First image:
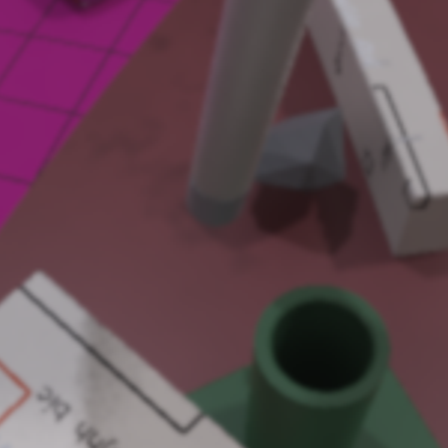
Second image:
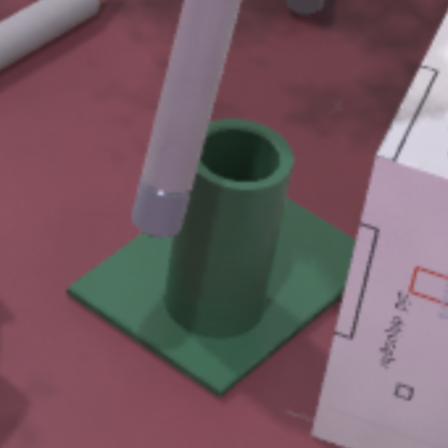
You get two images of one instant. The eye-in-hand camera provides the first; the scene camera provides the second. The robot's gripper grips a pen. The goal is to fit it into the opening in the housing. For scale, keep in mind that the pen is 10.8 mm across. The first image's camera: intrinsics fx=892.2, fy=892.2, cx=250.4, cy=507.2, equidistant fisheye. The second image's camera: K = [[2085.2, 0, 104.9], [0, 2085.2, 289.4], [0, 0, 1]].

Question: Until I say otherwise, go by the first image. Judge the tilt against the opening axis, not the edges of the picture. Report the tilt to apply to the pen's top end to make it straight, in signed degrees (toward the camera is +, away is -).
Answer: -8.5°
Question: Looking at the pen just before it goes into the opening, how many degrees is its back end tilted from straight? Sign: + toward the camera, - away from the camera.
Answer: +8.5°
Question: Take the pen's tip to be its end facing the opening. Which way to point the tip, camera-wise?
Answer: Toward the camera.
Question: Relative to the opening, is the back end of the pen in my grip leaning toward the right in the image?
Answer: Yes
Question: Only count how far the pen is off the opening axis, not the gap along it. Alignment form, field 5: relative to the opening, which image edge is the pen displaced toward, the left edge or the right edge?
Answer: Left edge
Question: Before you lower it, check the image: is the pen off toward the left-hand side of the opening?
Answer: Yes
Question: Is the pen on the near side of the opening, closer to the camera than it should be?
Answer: No
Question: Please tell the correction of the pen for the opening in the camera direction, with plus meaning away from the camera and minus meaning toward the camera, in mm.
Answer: -25.9 mm
